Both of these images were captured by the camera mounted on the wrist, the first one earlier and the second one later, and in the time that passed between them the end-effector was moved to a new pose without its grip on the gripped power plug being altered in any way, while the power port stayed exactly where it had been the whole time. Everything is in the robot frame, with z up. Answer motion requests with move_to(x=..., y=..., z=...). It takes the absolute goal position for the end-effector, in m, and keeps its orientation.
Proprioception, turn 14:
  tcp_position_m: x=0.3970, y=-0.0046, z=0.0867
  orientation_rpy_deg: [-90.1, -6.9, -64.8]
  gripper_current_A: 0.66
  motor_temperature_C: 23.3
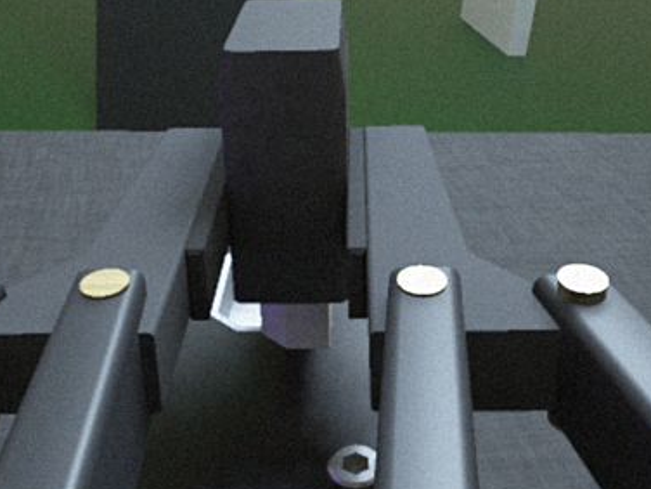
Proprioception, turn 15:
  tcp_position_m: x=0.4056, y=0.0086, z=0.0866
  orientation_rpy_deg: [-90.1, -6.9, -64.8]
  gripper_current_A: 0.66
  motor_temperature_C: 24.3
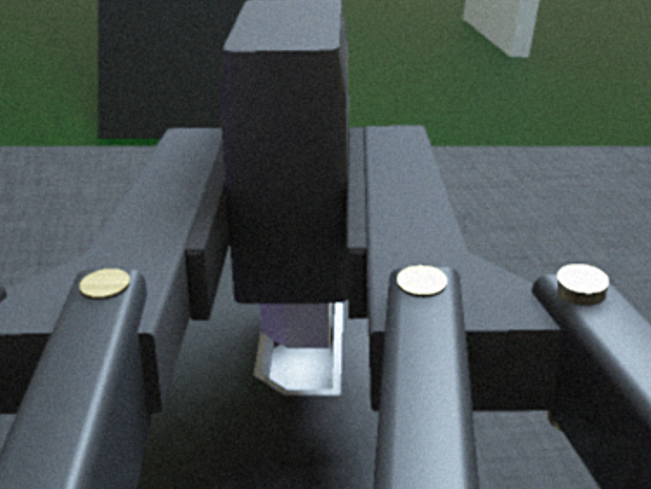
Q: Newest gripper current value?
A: 0.66 A
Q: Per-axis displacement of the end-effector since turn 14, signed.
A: x=0.0086, y=0.0132, z=-0.0001
